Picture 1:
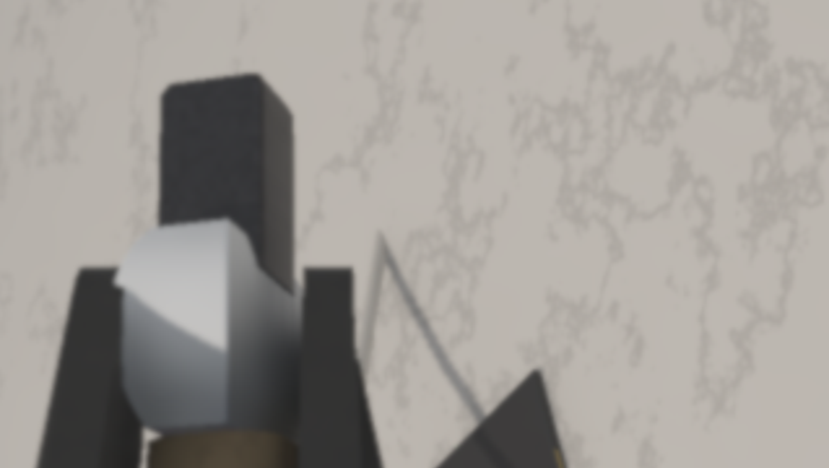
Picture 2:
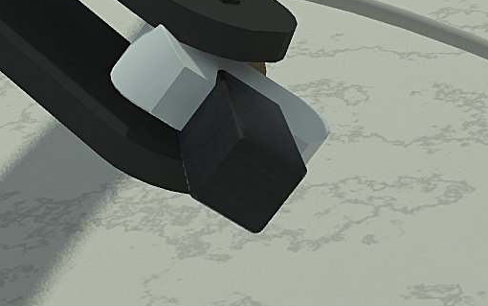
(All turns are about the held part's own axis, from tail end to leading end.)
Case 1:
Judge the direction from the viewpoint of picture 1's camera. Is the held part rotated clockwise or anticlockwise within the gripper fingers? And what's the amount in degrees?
anticlockwise, 16.9°

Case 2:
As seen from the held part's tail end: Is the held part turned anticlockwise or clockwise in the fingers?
anticlockwise

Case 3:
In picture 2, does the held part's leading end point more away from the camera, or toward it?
toward
